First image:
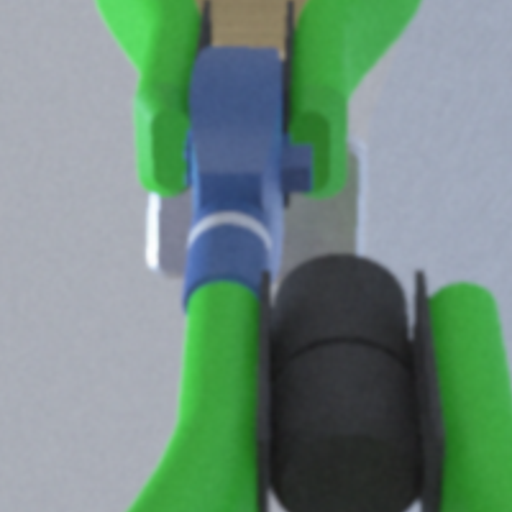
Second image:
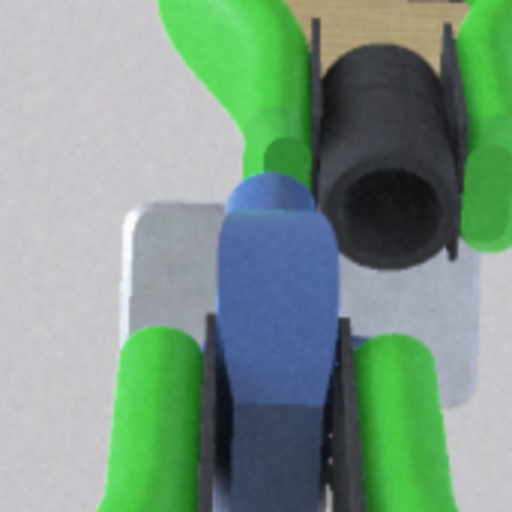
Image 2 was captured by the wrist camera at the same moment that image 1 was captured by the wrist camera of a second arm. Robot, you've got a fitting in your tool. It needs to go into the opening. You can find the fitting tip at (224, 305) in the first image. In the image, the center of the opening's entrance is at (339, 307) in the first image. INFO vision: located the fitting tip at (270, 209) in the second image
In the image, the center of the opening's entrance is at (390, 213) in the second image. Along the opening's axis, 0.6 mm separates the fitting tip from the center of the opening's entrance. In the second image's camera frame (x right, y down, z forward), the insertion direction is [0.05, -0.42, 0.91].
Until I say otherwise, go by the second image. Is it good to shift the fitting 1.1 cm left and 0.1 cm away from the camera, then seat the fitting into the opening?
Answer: Not yet. That move goes the wrong way. Shift the fitting 1.1 cm right and 0.1 cm away from the camera. Then slide it straight in.
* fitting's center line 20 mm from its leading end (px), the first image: (235, 187)
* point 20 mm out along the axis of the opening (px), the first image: (334, 192)
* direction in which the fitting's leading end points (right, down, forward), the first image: [-0.02, 0.50, -0.87]
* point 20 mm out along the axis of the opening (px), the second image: (400, 338)
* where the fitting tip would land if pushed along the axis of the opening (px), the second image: (270, 205)
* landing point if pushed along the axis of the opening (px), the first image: (224, 309)

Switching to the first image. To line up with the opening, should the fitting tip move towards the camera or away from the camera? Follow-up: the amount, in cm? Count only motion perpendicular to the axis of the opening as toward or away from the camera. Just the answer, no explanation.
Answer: 0.0 cm

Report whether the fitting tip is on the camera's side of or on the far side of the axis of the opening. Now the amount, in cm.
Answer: 0.0 cm
